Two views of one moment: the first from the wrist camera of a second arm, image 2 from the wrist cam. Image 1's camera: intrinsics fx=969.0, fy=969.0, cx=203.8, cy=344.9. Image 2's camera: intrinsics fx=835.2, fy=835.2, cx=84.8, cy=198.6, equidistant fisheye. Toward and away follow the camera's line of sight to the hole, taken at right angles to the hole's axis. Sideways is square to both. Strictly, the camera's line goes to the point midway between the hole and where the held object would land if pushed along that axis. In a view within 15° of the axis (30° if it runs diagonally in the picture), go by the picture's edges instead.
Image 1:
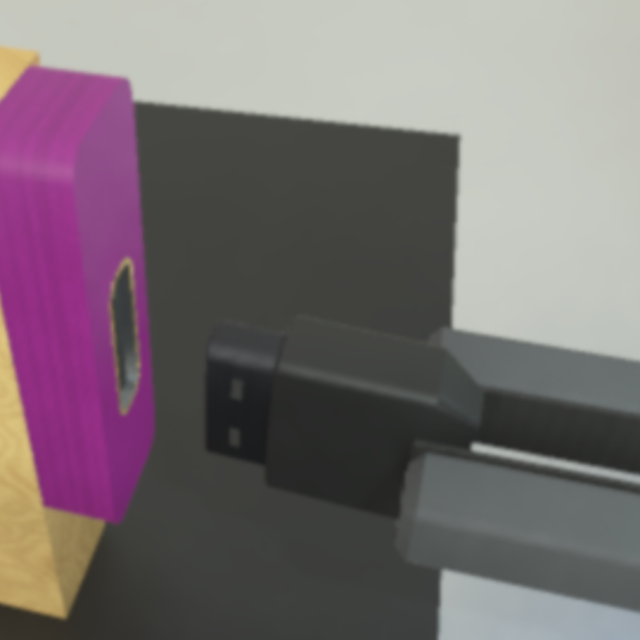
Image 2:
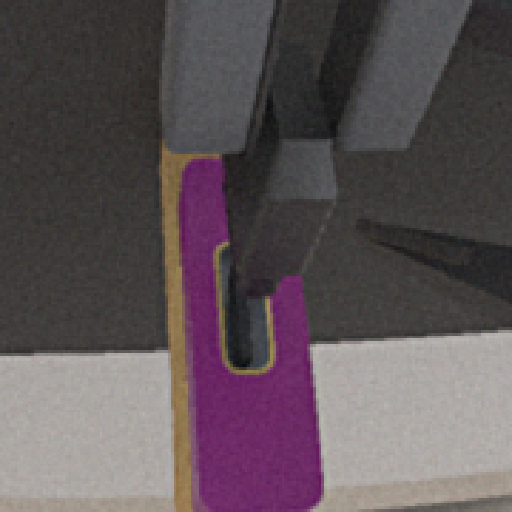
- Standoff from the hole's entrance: 12.6 mm
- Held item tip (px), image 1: [212, 388]
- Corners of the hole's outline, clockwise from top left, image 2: [217, 244], [259, 243], [272, 369], [226, 370]
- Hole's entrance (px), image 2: [244, 304]
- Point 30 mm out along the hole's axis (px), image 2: [272, 215]
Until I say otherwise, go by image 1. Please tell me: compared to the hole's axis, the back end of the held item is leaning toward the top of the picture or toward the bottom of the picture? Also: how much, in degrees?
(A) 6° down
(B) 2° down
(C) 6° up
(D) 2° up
B
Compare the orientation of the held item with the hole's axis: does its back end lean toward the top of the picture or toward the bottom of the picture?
Down
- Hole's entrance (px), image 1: [125, 339]
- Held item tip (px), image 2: [249, 234]
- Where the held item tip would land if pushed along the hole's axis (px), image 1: [129, 372]
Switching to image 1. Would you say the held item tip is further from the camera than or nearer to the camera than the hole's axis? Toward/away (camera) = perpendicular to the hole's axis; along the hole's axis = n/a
Further
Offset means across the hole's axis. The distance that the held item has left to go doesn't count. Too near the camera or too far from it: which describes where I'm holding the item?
Too far from it.
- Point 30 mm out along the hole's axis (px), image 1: [334, 378]
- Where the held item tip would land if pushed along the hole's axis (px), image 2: [239, 270]
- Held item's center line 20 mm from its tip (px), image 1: [347, 420]
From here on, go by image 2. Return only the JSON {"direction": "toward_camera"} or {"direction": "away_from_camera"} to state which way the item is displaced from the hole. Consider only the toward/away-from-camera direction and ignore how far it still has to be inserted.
{"direction": "away_from_camera"}
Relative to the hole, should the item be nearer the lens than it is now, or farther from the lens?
Nearer
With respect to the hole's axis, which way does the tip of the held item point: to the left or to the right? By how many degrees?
1° left
